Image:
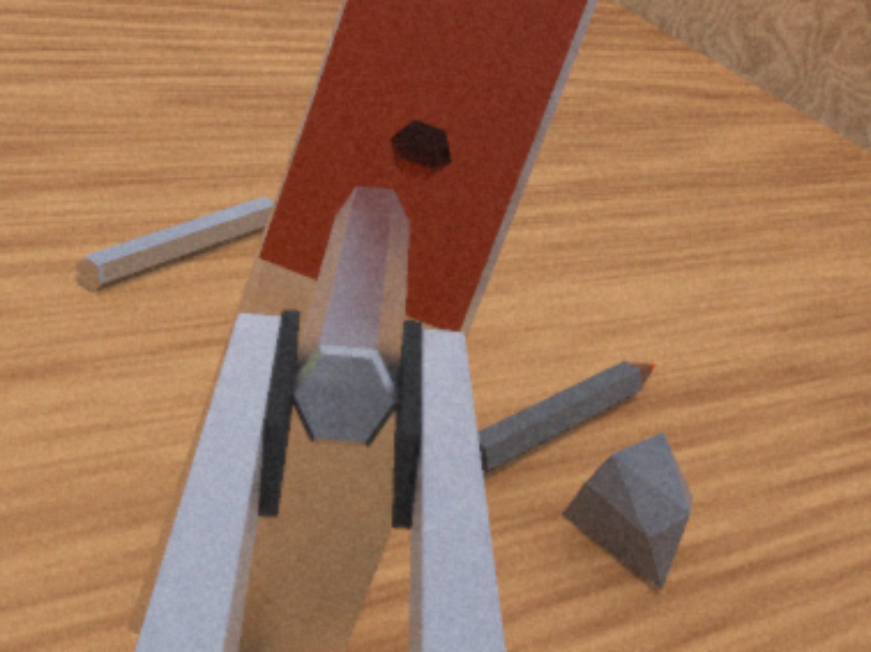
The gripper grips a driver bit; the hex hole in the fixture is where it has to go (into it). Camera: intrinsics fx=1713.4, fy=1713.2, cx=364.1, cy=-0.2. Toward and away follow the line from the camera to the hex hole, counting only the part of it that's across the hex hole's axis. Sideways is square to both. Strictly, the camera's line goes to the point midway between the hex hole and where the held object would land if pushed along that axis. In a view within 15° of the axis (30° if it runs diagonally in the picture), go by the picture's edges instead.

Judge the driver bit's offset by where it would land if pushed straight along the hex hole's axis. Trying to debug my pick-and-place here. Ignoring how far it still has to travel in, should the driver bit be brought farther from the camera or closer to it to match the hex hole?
Farther
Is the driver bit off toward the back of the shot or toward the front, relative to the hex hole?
Toward the front
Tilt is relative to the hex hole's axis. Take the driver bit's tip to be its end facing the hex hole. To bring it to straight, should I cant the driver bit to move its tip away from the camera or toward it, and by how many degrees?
Tip toward the camera, 13°
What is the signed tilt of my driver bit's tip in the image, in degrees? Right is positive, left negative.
-3°
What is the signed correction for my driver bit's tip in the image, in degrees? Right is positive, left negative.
3°
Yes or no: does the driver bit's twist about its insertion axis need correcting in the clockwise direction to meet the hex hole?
Yes
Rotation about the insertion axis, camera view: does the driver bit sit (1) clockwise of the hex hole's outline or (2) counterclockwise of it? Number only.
2
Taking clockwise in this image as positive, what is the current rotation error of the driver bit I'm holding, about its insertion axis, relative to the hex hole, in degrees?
-15°
